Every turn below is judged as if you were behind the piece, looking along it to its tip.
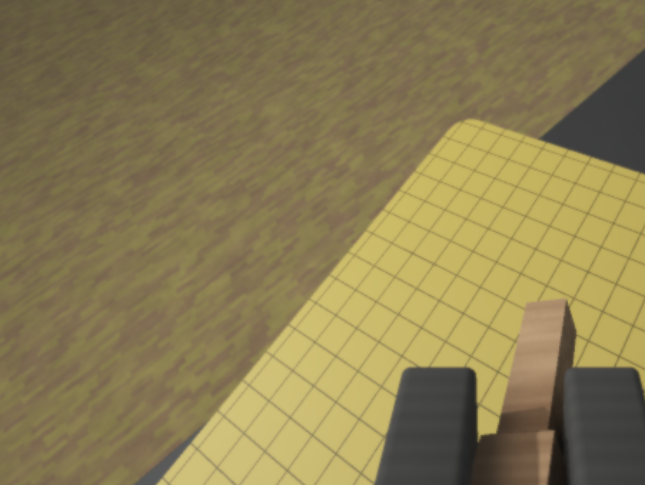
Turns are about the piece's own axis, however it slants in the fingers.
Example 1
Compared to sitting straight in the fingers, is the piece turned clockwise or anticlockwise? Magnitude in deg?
16.1° anticlockwise
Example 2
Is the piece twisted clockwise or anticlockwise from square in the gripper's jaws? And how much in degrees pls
16.1° anticlockwise
